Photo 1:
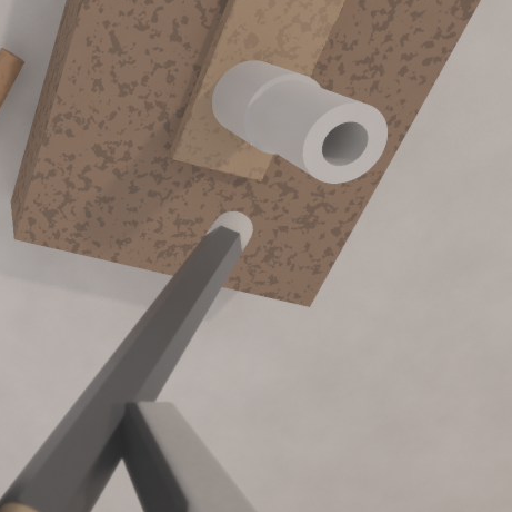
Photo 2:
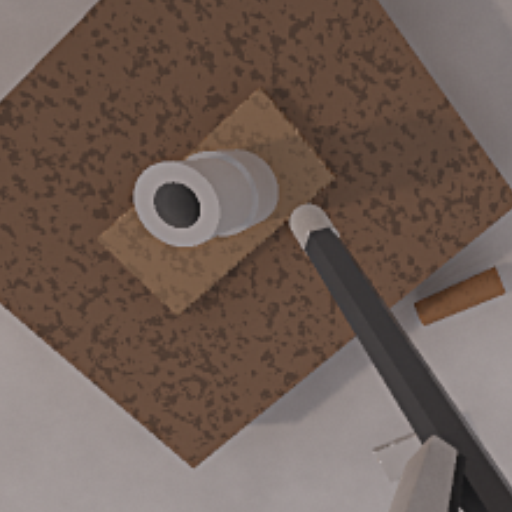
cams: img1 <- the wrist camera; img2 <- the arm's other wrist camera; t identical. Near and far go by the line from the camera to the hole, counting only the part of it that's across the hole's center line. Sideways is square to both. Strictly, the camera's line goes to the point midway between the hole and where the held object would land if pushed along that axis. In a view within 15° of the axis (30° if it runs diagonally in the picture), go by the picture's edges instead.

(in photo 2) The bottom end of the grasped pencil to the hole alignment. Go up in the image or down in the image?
Up
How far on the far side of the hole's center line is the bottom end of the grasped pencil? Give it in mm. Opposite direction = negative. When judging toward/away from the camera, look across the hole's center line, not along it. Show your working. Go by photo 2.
Photo 2: leading end at (307, 220), hole at (177, 205)
Photo 1: leading end at (233, 228), hole at (344, 144)
Let g be the gap along the axis, d the offset away from photo 2's camera, and s the offset downward in photo 2
s ≈ 16.2 mm
In photo 2 it looks -30.2 mm out along the axis: 0.33 g + 0.94 d - 0.1 s = -30.2
In photo 1 it looks -11.4 mm out along the axis: 0.54 g + 0.11 d - 0.84 s = -11.4
Solving: g = 11.1 mm, d = -34.3 mm
Answer: -34.3
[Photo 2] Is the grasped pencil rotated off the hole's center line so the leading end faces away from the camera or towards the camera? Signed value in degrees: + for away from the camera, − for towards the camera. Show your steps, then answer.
Leading end at (307, 220)
50 mm back along its center line: (369, 316)
If it were straight, that would be at (268, 247)
The difference has a component of 52.5 px towards the camera
At about 4.4 px/mm, that's 52.5 / 4.4 = 11.9 mm
Its rear end leans asin(11.9 / 50) = 14° that way, so its leading end points away from the camera
Answer: 14
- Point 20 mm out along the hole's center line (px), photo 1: (385, 163)
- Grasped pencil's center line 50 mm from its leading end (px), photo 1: (188, 294)
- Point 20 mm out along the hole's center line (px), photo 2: (151, 212)
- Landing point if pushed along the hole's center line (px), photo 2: (313, 216)
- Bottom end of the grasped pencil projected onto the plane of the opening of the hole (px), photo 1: (220, 214)
